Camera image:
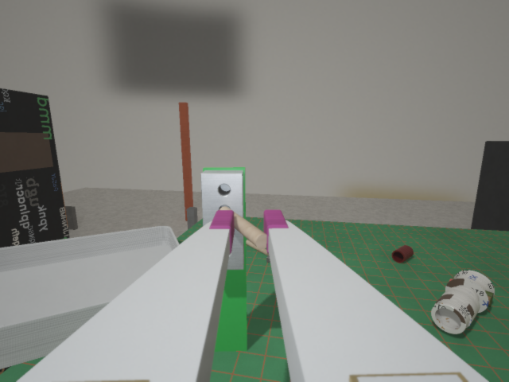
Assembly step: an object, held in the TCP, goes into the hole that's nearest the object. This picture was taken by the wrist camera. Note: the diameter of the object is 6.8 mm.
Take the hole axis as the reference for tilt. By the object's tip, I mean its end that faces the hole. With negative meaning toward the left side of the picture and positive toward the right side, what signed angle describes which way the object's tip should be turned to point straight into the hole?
+24°
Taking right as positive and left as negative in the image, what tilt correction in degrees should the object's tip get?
24°
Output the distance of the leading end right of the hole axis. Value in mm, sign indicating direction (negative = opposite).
0.0
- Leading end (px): (224, 212)
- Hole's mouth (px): (224, 211)
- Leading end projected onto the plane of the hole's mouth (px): (224, 211)
